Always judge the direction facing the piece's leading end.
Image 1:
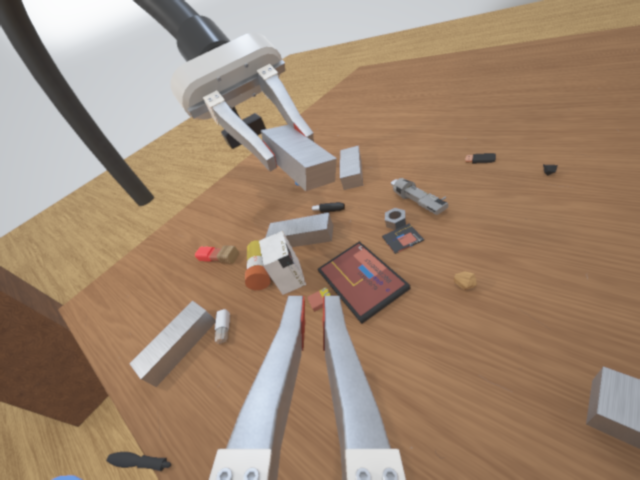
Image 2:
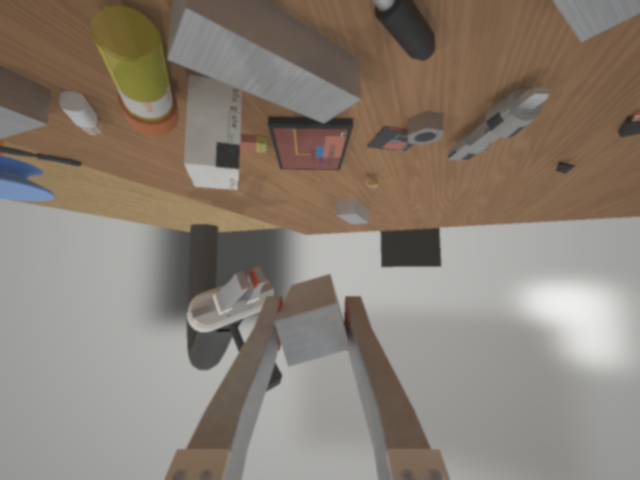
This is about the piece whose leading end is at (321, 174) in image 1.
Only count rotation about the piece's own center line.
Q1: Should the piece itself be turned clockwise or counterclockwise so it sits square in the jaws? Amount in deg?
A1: 16 degrees counterclockwise
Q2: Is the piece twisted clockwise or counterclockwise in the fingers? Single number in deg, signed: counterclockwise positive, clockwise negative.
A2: -16
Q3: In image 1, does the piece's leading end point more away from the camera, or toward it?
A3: toward
